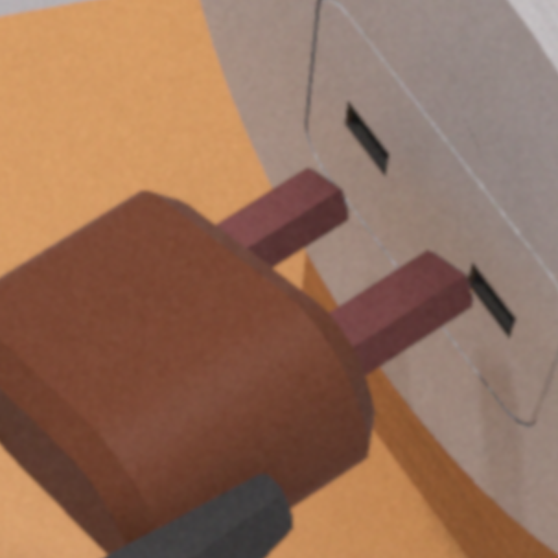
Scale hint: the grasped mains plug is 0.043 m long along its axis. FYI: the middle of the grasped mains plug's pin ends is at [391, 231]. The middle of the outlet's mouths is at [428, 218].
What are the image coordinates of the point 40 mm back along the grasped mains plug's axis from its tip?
[65, 438]

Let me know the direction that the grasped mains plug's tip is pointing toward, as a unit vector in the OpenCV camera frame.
[0.82, -0.54, 0.20]

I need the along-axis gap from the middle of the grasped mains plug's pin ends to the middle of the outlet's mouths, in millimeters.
4.6 mm

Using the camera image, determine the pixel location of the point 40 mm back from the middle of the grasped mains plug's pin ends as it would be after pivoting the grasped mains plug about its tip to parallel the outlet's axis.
[60, 435]

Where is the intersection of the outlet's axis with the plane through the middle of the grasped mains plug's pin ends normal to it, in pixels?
[391, 241]

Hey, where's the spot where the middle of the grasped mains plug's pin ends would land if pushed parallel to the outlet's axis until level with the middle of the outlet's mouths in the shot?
[428, 209]

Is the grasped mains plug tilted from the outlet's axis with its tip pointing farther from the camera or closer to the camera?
farther

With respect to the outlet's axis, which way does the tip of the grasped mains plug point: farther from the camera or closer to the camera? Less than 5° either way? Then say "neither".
neither

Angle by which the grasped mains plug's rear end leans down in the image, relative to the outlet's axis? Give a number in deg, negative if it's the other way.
1

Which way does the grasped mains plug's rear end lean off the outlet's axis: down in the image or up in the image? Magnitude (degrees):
down, 1°

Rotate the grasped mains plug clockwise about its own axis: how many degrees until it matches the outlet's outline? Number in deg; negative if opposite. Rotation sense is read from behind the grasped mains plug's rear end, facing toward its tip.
32

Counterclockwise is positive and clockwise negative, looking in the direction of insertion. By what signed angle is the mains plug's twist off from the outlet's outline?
+32°

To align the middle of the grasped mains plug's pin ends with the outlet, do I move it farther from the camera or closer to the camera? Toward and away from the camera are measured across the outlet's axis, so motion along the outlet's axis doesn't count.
farther
